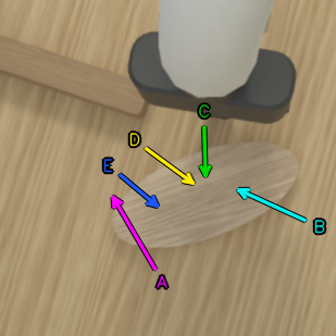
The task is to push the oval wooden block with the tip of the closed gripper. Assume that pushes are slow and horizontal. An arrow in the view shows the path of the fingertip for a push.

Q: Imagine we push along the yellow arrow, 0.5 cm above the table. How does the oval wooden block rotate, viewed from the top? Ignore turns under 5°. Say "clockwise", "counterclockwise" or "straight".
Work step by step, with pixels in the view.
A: The push goes from (146, 148) to (192, 182).
In the view, it goes mostly right.
The center of mass is at (205, 195).
The push's line passes through the center of mass.
Pushing right, through the center of mass, slides it with almost no turn.
Answer: straight
